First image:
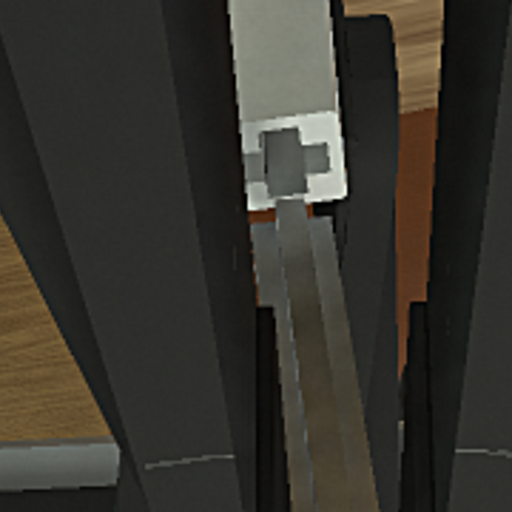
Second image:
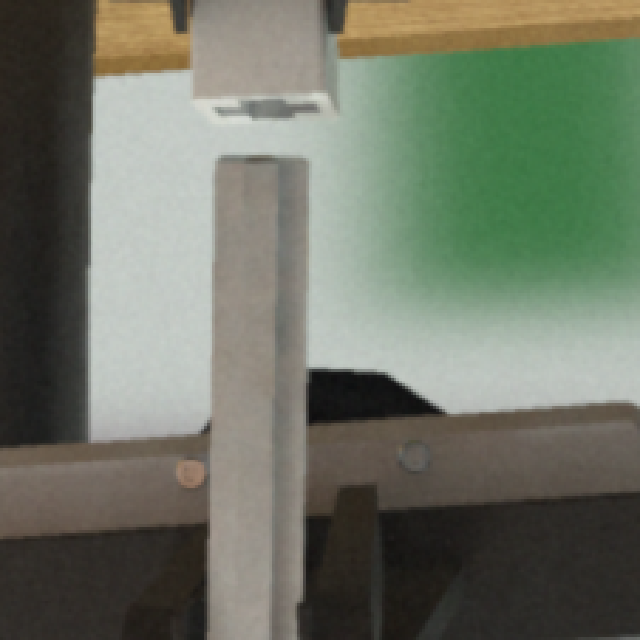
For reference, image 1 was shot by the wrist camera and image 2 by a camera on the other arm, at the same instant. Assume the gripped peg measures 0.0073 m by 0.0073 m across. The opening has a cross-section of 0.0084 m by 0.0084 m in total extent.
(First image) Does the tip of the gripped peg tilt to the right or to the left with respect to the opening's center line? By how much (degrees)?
Left, 2.6°
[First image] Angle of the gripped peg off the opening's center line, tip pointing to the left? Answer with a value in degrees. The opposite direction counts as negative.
2.6
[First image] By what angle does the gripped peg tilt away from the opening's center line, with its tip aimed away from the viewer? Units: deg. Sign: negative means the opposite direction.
10.1
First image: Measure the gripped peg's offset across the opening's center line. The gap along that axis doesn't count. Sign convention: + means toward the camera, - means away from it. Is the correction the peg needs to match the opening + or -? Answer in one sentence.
The correction is +.
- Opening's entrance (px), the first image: (283, 163)
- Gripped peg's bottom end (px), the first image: (290, 228)
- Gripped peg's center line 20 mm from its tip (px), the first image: (314, 389)
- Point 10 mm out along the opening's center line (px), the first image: (290, 255)
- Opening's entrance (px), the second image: (267, 109)
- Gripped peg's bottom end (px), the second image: (262, 155)
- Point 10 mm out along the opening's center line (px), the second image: (269, 231)
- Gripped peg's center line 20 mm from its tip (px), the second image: (258, 409)
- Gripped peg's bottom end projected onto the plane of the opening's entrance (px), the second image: (261, 101)
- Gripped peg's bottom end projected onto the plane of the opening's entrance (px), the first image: (287, 189)
